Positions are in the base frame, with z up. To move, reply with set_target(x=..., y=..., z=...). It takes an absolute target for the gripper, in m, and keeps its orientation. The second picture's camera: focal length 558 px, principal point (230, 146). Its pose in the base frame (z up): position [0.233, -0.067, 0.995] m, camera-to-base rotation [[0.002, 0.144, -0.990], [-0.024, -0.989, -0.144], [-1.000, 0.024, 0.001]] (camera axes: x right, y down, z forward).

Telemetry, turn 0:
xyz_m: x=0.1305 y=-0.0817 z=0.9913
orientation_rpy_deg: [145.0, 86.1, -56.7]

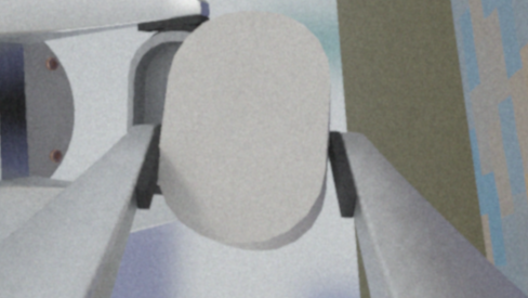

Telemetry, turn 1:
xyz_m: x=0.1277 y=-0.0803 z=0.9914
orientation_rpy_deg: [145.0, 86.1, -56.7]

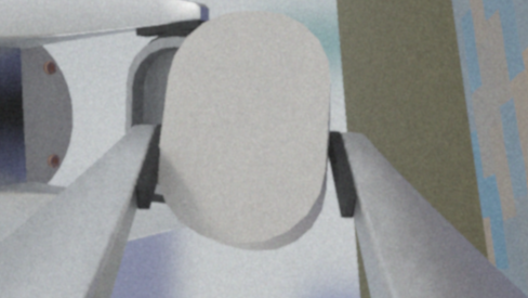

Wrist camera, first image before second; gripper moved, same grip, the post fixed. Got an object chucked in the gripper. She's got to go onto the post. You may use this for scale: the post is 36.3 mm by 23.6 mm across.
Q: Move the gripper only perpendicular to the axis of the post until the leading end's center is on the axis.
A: set_target(x=0.1253, y=-0.0738, z=1.0106)
